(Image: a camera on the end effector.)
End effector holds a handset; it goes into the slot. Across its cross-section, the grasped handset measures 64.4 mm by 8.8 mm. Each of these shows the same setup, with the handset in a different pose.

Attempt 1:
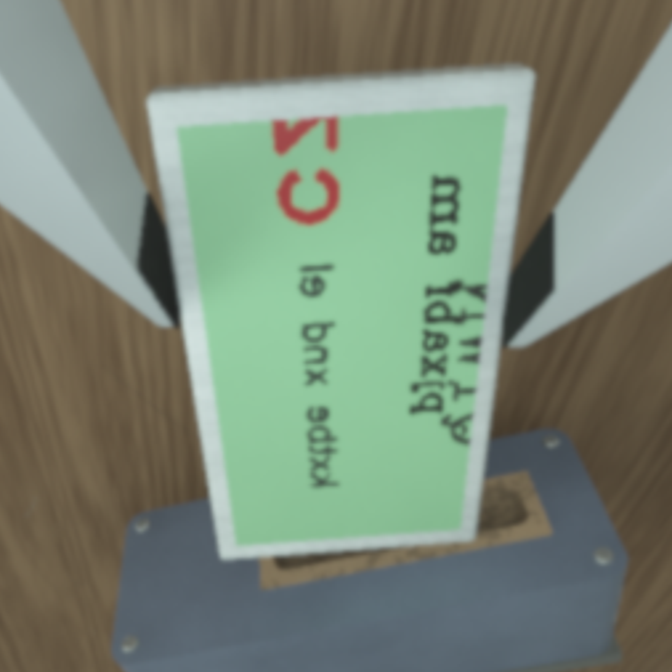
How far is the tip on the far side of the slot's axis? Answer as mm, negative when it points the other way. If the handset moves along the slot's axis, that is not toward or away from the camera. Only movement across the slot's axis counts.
-6

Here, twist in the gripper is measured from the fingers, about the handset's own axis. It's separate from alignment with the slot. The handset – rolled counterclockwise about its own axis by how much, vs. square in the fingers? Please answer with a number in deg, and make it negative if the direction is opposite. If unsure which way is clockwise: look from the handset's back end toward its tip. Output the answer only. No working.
7

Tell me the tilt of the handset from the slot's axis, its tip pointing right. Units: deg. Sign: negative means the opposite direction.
-11

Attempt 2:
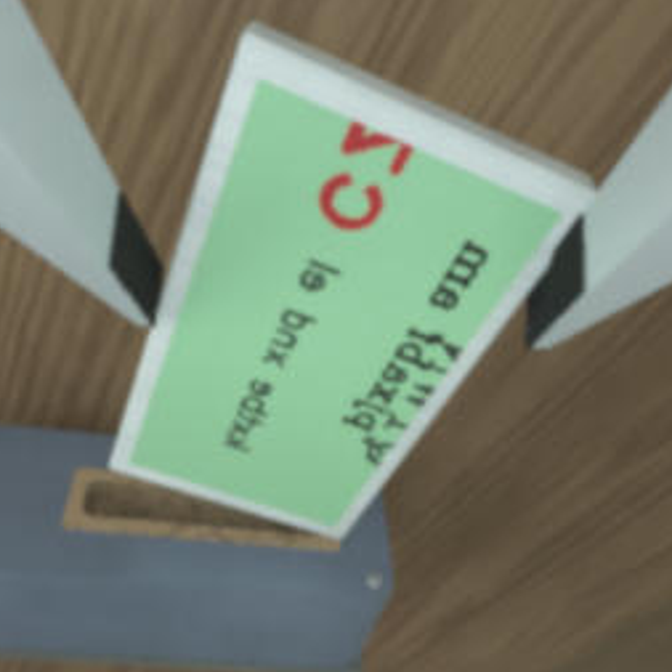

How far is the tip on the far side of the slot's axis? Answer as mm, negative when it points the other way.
-5

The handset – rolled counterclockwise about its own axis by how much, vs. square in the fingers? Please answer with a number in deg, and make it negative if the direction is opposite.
0

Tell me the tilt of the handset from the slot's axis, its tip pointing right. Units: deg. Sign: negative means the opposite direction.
-12

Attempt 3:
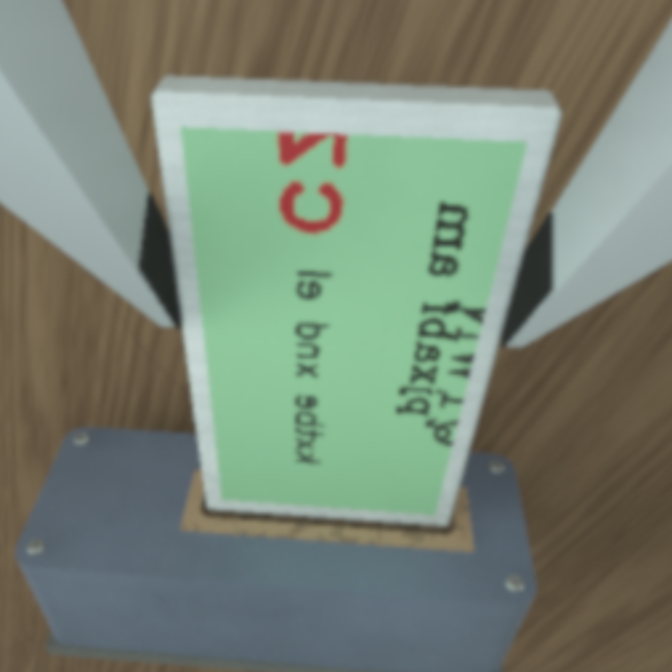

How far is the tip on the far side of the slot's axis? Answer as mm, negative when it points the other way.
0

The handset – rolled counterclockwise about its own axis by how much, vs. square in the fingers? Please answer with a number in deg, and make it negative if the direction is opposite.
0

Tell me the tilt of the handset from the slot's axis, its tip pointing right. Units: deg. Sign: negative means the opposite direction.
0

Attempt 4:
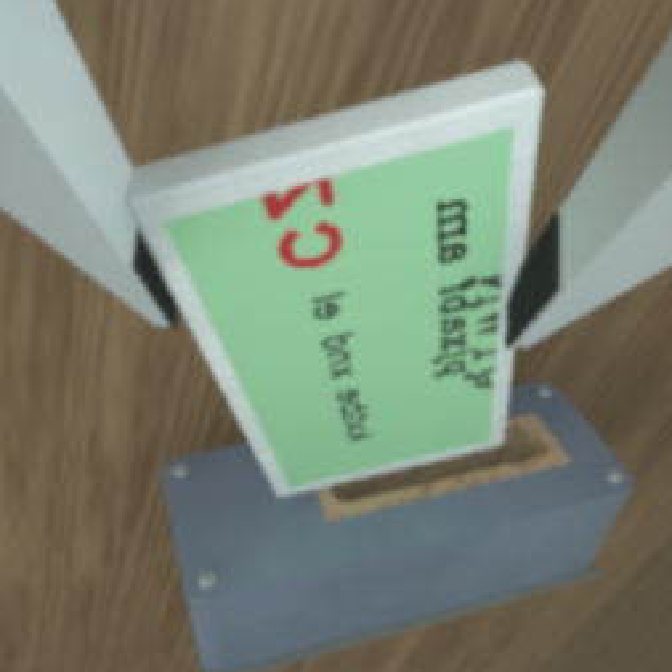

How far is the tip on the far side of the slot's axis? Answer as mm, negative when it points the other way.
-10

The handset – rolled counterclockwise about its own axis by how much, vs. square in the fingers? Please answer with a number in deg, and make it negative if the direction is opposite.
14

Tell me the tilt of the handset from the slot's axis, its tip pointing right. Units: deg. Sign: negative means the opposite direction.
8

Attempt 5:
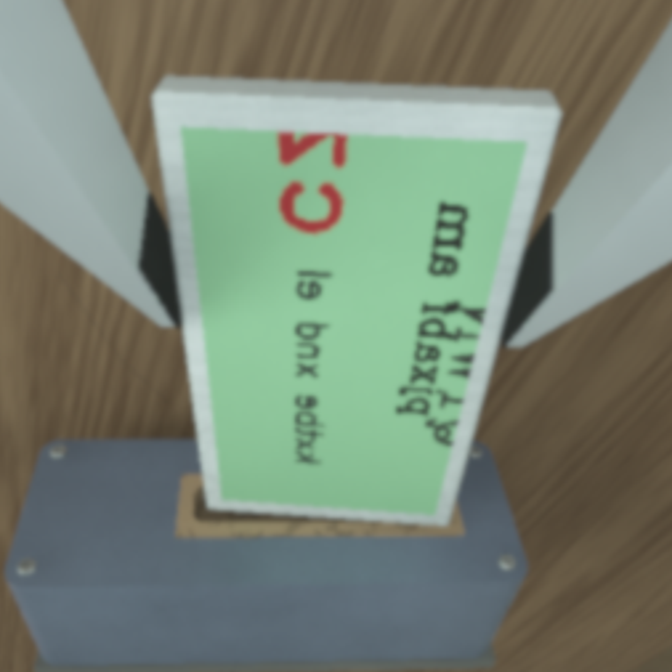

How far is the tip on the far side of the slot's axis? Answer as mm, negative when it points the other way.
-2

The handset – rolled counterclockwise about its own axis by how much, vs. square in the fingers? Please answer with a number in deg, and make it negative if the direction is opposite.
0

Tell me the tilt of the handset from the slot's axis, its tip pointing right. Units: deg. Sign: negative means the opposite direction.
2

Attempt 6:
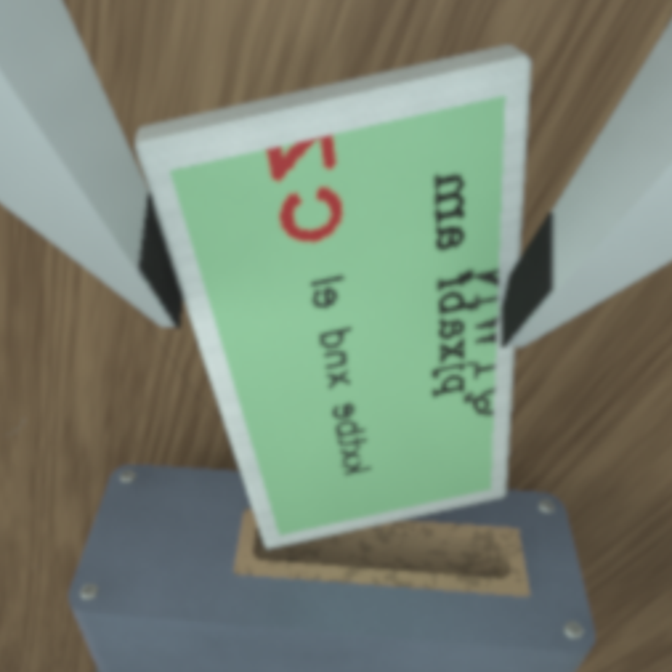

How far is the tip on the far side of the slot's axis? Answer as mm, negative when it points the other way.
6

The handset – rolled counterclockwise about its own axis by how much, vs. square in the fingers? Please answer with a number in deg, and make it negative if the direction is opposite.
13

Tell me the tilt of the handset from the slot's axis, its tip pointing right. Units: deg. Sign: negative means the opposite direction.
10

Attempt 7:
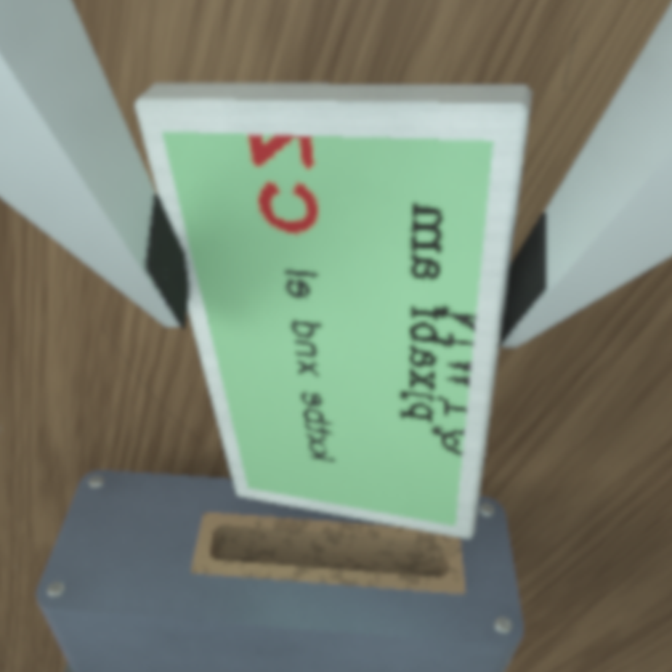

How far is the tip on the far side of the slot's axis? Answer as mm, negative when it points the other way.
2

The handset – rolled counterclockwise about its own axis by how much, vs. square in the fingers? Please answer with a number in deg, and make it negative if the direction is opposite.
-13

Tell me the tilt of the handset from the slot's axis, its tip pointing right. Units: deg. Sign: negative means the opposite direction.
6

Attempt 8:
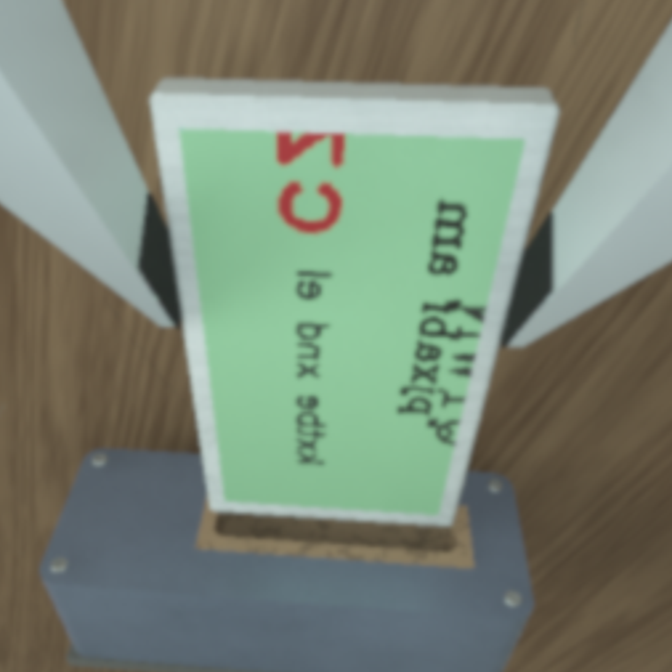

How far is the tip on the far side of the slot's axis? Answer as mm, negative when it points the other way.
-3

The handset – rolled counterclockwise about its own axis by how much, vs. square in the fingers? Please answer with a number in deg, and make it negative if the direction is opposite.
0

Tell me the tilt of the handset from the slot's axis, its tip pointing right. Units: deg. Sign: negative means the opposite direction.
0
